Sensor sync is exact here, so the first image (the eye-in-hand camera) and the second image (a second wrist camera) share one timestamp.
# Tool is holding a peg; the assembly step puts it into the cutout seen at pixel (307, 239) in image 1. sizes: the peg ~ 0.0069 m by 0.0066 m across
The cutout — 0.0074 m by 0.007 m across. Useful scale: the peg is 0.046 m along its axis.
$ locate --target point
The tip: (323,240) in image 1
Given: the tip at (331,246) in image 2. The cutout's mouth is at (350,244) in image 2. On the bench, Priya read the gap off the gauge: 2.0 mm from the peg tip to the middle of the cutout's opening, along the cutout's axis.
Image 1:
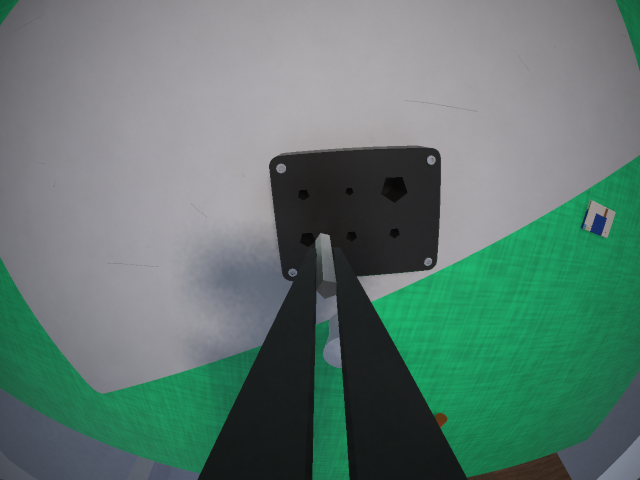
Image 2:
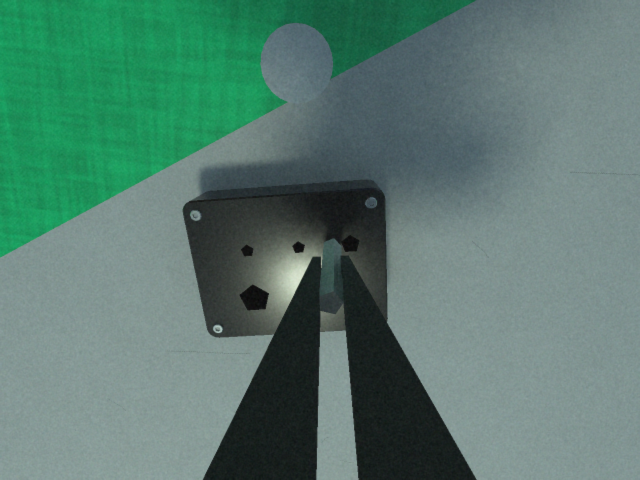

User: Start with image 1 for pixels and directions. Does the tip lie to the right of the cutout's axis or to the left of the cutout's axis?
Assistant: Right
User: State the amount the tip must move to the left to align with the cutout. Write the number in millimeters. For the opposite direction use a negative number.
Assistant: 7
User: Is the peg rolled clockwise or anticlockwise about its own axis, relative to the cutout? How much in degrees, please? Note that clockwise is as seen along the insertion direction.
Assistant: Clockwise, 18 degrees
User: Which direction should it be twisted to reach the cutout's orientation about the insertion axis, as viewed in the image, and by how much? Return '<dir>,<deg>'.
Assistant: counterclockwise,18
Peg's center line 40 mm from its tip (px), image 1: (326,280)
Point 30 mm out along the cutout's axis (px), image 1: (305,266)
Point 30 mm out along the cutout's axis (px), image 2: (355,274)
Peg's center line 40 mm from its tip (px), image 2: (330,293)
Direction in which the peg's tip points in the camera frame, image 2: [0.03, -0.33, 0.94]
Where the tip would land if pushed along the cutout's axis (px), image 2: (331,245)
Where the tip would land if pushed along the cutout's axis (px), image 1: (323,238)
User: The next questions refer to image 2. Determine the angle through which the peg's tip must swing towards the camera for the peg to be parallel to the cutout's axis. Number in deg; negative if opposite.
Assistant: 0
